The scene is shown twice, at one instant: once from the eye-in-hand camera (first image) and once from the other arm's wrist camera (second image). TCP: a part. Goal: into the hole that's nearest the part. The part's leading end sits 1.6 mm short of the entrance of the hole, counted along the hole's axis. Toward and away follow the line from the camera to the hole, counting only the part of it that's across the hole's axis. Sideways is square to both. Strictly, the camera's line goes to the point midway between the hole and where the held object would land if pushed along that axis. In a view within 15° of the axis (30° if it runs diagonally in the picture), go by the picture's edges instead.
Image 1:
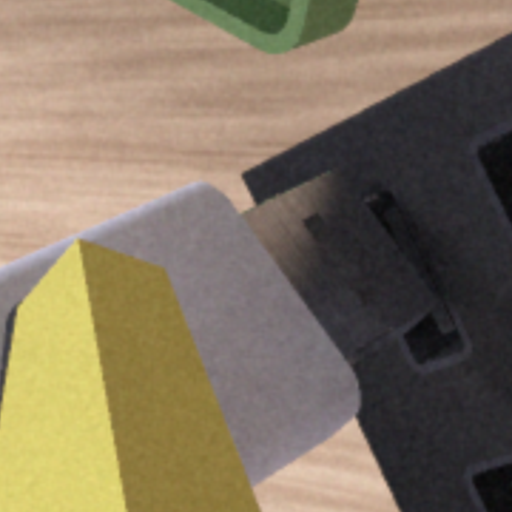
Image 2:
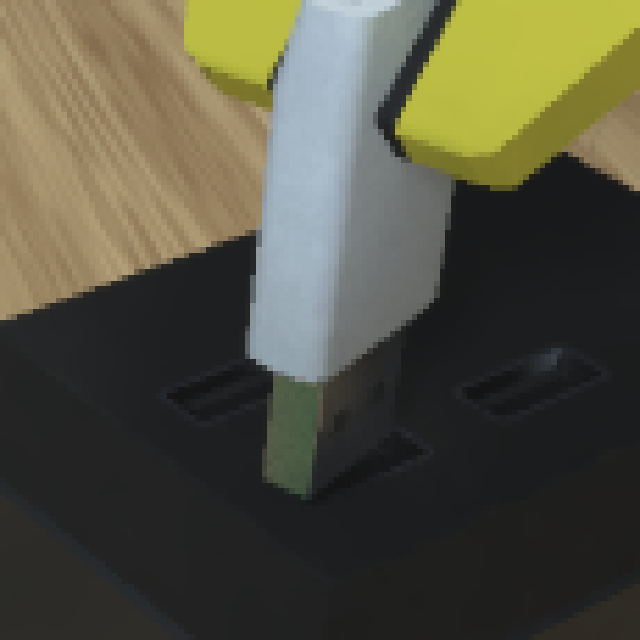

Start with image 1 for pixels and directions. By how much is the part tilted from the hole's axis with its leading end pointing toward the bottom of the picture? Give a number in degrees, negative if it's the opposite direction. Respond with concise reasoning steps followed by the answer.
Leading end at (372, 249)
10 mm back along its center line: (283, 296)
If it were straight, that would be at (282, 295)
The difference has a component of 1.3 px toward the bottom of the picture
At about 15.02 px/mm, that's 1.3 / 15.02 = 0.1 mm
Its back end leans asin(0.1 / 10) = 1° that way, so its leading end points toward the top of the picture
Answer: -1
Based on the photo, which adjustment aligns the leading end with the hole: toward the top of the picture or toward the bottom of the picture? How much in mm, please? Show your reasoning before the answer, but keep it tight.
Leading end at (372, 249), hole at (404, 277)
Gap along the axis ≈ 1.6 mm
Pushed straight in, it lands at (386, 242)
Its miss has a component of 39.9 px toward the top of the picture
Scale that way ≈ 14.09 px/mm
Offset = 39.9 / 14.09 = 2.8 mm
Answer: 2.8 mm down
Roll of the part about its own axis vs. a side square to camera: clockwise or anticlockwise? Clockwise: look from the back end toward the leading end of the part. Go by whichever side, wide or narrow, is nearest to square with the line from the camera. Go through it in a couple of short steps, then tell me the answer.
Across its leading end, its midline runs from (323, 182) to (423, 317)
Square to the camera, that would run from (333, 174) to (413, 324)
So it's rolled about 11° anticlockwise
Answer: Anticlockwise
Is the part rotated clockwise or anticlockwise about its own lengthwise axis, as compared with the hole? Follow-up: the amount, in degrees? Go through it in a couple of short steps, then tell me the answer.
Across its leading end, its midline runs from (323, 182) to (423, 317)
Matched to the hole, that would run from (336, 172) to (410, 325)
So it's rolled about 15° anticlockwise
Answer: 15° anticlockwise
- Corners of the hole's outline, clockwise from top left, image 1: (342, 208), (389, 186), (467, 349), (418, 367)
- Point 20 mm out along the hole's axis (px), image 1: (218, 379)
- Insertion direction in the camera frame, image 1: [0.65, -0.23, 0.72]
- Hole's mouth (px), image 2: (349, 462)
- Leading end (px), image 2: (326, 458)
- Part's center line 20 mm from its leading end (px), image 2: (355, 234)
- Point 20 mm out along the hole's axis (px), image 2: (378, 243)
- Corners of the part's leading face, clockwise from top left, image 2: (260, 479), (343, 416), (390, 437), (307, 502)
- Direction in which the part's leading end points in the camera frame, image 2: [-0.05, 0.81, 0.59]
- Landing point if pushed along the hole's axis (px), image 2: (324, 474)
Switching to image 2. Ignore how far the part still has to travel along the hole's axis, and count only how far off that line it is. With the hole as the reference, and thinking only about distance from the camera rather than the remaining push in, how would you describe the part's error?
Closer to the camera than the target
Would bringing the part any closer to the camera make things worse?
Yes
